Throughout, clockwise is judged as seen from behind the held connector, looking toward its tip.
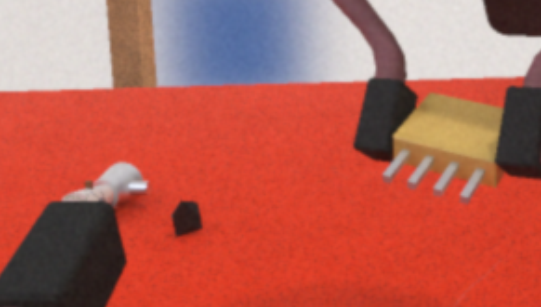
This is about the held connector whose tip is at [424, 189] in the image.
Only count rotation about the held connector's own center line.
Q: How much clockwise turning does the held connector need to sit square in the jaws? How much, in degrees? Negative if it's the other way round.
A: 9
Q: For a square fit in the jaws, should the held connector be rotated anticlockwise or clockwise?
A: Clockwise
